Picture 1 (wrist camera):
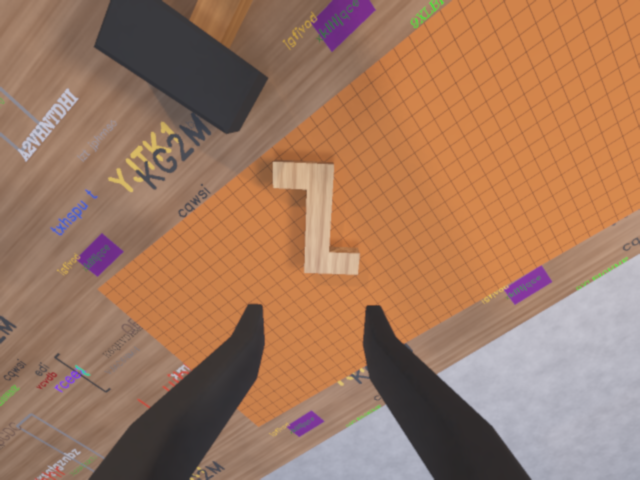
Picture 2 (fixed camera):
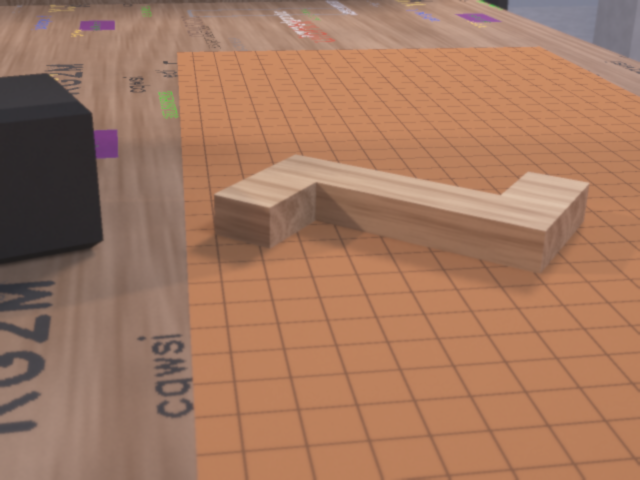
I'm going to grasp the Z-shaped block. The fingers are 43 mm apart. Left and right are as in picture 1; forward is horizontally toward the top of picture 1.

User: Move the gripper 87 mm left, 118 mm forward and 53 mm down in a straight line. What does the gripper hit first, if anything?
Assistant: Nothing
